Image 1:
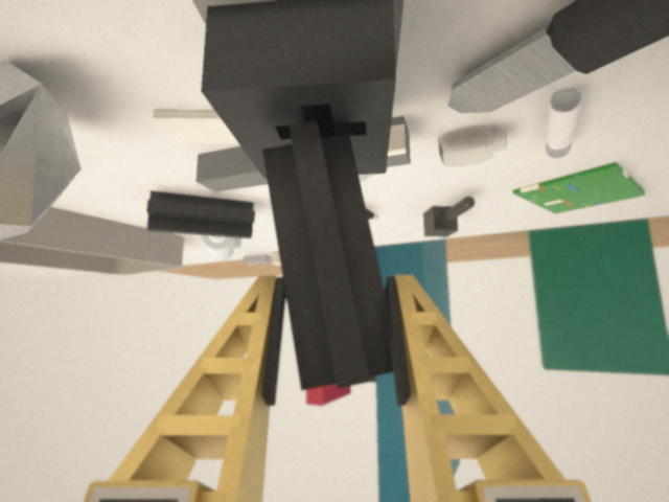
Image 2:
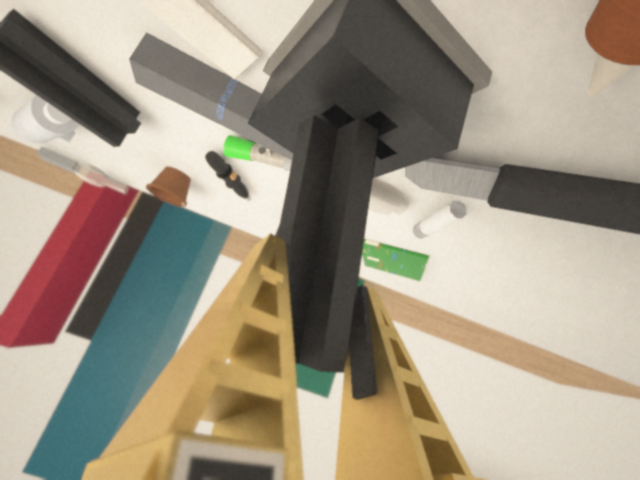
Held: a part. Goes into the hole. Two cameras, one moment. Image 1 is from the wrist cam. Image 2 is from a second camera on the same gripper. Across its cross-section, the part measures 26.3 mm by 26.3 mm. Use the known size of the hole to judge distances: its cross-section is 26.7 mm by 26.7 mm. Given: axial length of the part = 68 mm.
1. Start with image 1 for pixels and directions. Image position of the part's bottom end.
(306, 147)
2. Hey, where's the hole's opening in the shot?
(321, 130)
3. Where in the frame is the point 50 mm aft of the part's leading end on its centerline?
(338, 310)
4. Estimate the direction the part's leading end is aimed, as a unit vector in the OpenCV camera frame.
[-0.19, -0.96, 0.23]
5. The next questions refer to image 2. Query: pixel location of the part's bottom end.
(339, 138)
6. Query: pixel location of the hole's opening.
(360, 134)
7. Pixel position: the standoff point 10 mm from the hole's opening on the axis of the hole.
(350, 160)
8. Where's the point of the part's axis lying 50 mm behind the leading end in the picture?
(313, 295)
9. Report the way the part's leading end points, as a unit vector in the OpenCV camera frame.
[0.16, -0.96, 0.22]
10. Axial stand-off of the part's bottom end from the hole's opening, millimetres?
4 mm
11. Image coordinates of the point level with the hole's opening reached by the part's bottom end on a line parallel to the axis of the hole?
(343, 128)
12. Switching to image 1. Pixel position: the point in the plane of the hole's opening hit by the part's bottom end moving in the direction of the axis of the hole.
(307, 136)
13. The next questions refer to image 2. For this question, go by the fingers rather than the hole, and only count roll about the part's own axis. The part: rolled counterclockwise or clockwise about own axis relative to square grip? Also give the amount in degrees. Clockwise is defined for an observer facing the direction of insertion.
0°
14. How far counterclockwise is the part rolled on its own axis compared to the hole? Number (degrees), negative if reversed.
-5
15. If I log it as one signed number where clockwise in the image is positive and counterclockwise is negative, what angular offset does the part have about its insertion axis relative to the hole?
5°
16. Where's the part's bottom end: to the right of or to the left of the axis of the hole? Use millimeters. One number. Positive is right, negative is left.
-6
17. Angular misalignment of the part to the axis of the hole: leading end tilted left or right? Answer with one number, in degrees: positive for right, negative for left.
-10
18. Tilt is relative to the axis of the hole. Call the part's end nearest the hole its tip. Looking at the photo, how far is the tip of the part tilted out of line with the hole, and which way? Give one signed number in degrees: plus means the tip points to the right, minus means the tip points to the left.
-10°
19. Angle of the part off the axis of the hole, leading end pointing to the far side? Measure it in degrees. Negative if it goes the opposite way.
-4
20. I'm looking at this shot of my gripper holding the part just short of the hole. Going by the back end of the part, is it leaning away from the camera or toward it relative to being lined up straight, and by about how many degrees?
Away from the camera, 4°
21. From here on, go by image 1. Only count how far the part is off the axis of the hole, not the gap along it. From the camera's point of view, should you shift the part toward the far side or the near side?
The near side
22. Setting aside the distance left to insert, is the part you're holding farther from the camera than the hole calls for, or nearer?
Farther
